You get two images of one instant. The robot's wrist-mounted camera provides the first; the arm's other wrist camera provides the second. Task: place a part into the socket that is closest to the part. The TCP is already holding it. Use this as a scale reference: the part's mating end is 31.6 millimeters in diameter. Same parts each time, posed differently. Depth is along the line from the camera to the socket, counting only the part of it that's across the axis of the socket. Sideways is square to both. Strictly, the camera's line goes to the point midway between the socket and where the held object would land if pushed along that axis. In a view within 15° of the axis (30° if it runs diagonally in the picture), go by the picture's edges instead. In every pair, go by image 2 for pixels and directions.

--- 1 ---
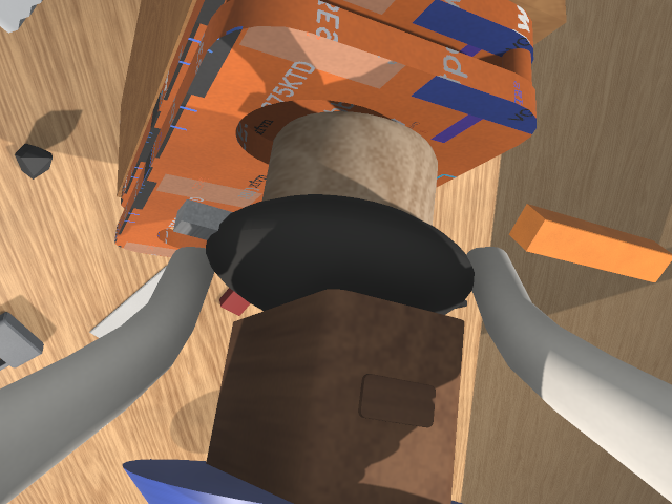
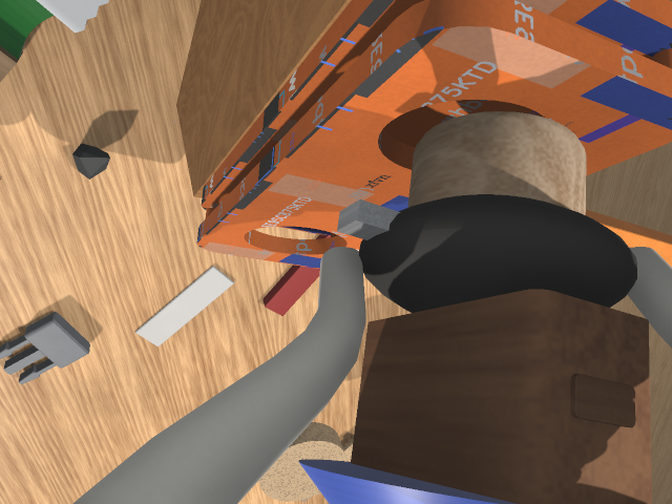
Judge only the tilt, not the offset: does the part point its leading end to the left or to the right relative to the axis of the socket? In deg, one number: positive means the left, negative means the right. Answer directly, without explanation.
-5

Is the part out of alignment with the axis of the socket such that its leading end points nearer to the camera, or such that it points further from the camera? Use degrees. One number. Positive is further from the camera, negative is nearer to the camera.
3

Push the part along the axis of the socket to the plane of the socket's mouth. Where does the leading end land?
(496, 145)

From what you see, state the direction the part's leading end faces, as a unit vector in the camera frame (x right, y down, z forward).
[0.14, -0.95, 0.29]

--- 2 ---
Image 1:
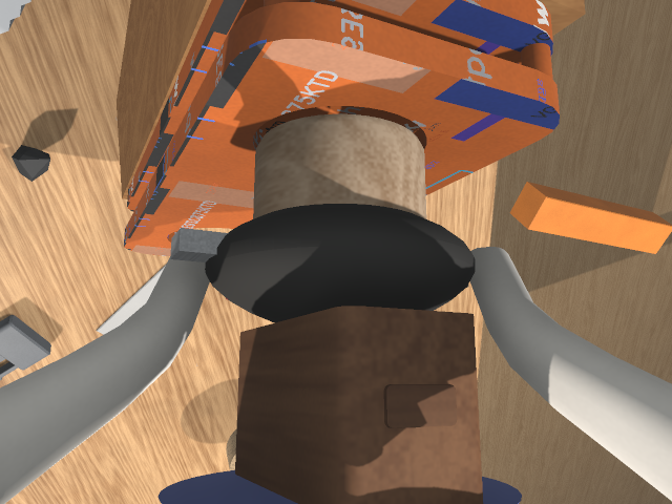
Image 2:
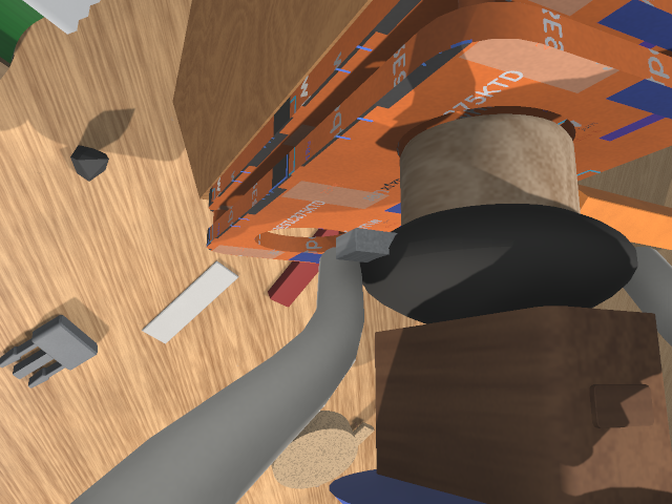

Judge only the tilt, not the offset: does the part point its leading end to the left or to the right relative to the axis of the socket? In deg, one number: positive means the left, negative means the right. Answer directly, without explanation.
0

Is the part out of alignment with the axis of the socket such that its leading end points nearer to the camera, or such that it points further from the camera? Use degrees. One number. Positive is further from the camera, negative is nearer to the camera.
0

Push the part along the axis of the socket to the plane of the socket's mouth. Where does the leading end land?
(483, 146)

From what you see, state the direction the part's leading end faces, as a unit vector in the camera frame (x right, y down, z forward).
[0.00, -0.98, 0.22]

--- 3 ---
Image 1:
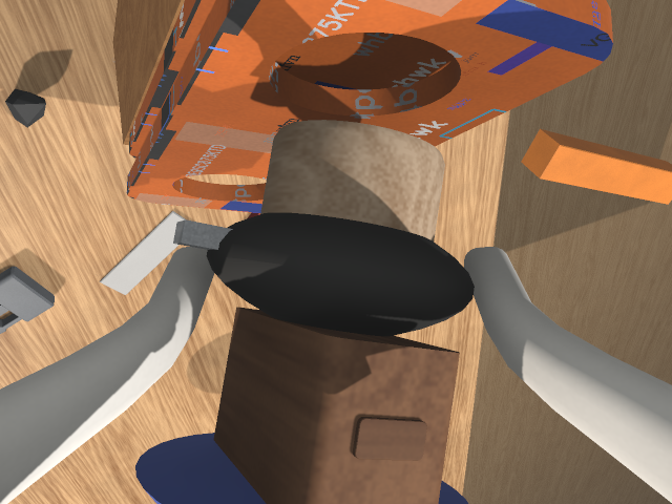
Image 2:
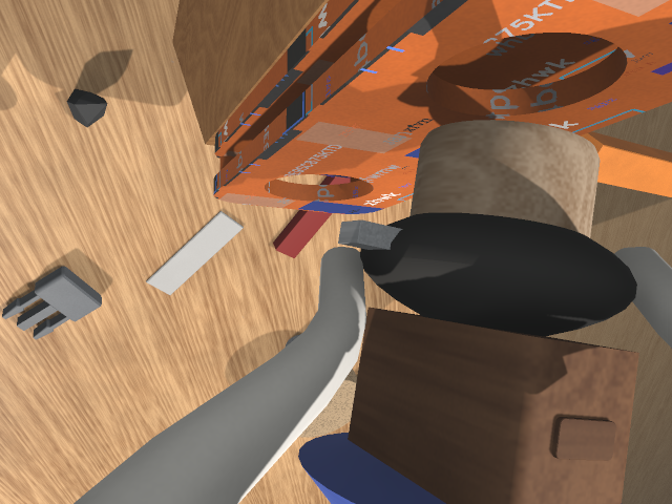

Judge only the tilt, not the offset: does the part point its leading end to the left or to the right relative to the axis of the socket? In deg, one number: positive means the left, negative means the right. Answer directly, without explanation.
-10

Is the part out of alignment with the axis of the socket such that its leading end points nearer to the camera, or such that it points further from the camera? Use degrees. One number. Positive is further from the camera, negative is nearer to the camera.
-1

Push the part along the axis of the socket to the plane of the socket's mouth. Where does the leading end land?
(505, 99)

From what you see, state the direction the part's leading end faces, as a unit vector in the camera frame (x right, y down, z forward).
[0.16, -0.98, 0.08]

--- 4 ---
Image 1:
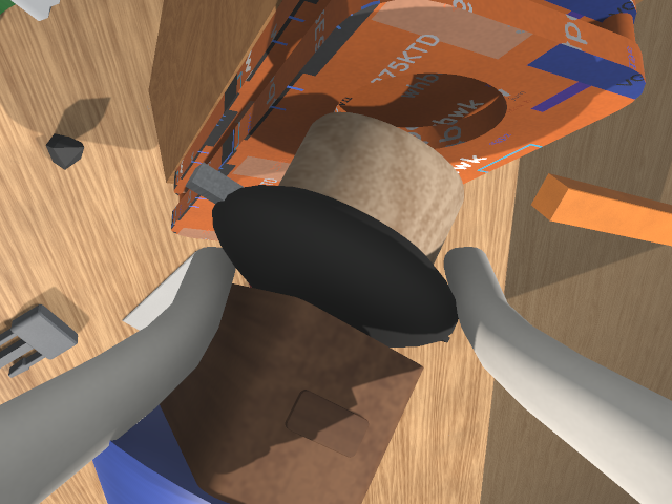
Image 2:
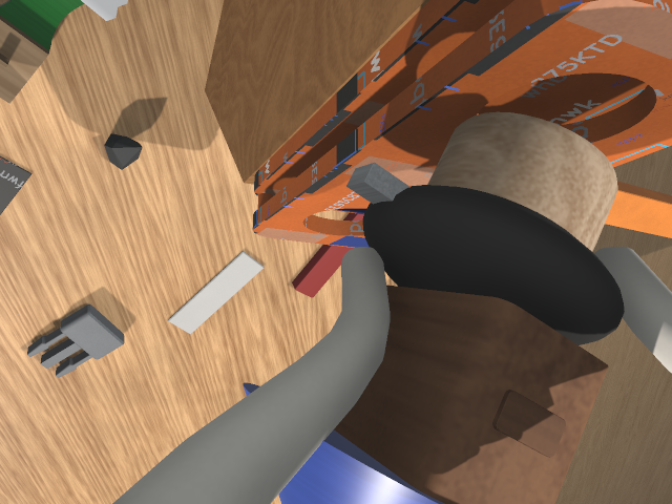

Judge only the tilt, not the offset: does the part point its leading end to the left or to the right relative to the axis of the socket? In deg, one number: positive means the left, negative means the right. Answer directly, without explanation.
-25

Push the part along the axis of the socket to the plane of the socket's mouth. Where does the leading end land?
(529, 117)

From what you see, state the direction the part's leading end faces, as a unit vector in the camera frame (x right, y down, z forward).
[0.45, -0.87, 0.19]

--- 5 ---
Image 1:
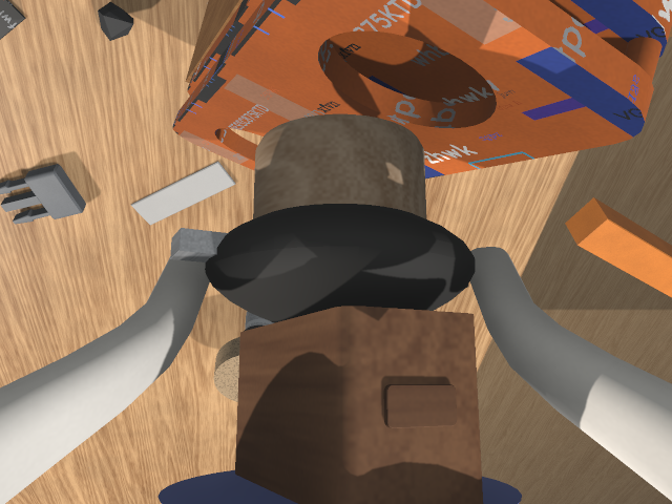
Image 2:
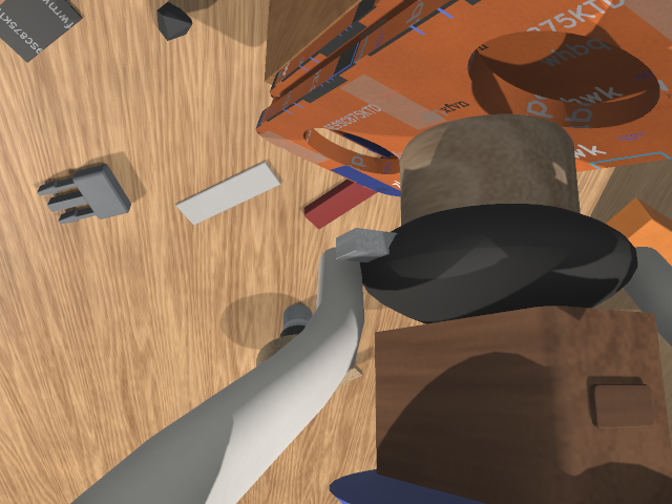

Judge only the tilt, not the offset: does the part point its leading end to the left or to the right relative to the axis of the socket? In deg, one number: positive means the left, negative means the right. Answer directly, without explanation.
19

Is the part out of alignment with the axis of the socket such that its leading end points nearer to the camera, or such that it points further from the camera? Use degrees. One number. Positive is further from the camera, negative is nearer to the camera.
2

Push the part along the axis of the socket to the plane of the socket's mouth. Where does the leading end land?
(502, 90)

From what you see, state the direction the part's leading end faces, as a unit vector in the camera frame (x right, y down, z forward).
[0.00, -0.98, 0.22]
